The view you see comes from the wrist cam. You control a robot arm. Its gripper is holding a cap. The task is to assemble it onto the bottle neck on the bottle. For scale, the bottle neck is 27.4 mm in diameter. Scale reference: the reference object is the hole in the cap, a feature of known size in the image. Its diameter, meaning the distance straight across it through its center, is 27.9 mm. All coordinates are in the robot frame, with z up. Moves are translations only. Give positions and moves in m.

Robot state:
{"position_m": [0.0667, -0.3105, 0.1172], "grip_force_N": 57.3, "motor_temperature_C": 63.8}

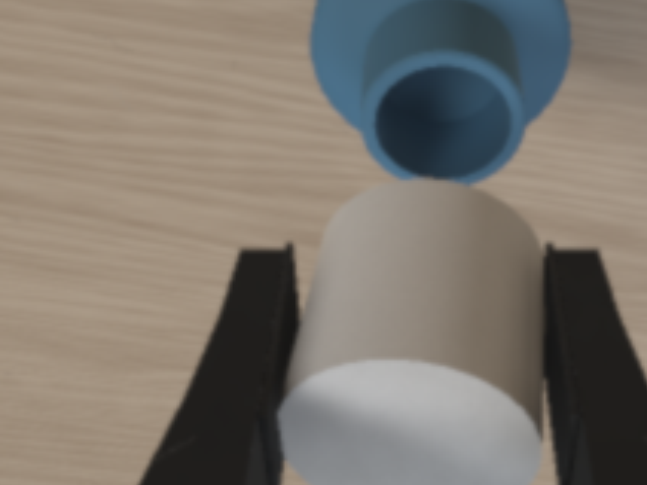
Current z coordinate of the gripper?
0.1172 m

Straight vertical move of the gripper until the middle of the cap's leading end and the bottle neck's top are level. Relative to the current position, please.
[0.0000, 0.0000, -0.0340]

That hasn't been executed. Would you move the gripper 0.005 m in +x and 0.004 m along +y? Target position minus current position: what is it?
[0.0050, 0.0040, 0.0000]
